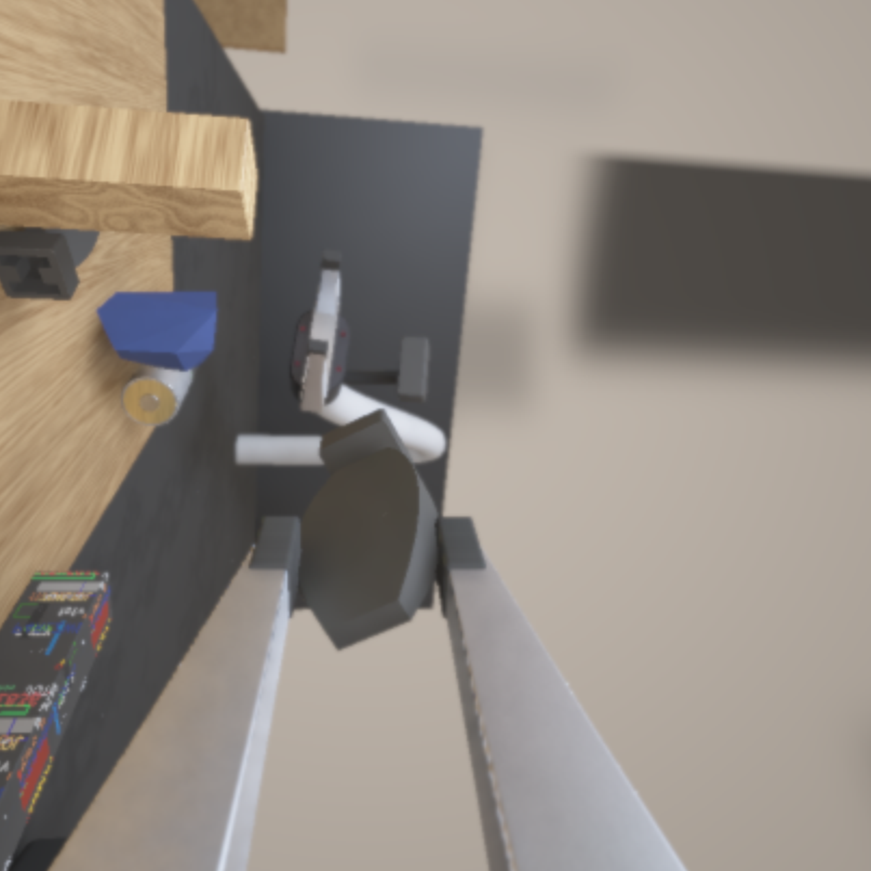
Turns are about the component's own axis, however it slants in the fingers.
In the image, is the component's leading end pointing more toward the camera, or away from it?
Away
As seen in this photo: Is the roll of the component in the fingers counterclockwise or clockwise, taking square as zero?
Counterclockwise
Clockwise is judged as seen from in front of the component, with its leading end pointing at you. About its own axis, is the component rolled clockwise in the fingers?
Yes
